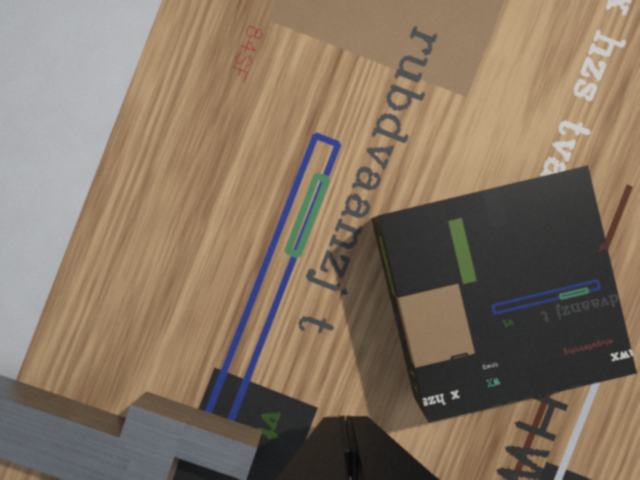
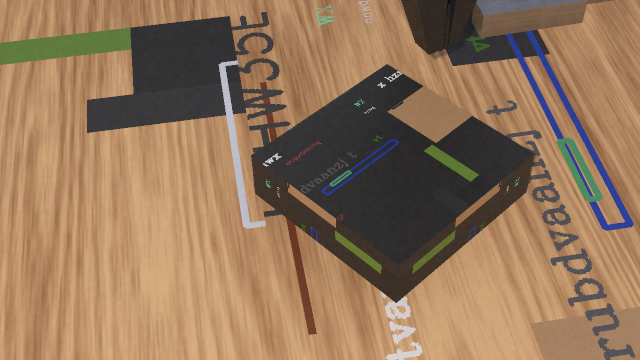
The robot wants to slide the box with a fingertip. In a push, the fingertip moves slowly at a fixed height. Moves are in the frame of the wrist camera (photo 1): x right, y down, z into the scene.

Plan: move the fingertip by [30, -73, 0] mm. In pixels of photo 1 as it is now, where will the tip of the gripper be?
[433, 217]

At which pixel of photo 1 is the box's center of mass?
[494, 290]

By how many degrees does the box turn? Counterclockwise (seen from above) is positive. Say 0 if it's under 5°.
-28

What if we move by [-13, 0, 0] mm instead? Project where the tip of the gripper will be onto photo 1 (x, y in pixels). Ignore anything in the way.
[307, 428]

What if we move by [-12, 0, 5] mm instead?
[311, 421]
